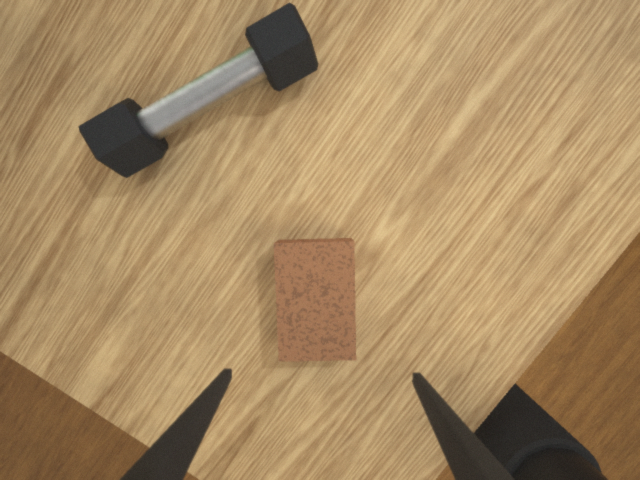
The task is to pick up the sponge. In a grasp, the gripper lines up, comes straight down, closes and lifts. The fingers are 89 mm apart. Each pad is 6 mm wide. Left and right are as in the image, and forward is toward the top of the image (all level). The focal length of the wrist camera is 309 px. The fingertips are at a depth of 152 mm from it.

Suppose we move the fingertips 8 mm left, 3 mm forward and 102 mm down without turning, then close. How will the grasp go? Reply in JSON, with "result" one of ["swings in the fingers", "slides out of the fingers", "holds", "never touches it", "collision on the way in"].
{"result": "holds"}

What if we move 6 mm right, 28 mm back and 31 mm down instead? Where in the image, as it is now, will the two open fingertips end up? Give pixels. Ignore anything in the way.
[258, 390] and [406, 393]

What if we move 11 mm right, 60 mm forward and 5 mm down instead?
[253, 252] and [435, 255]

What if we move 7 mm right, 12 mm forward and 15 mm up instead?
[236, 366] and [438, 370]

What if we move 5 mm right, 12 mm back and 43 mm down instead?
[260, 355] and [400, 358]
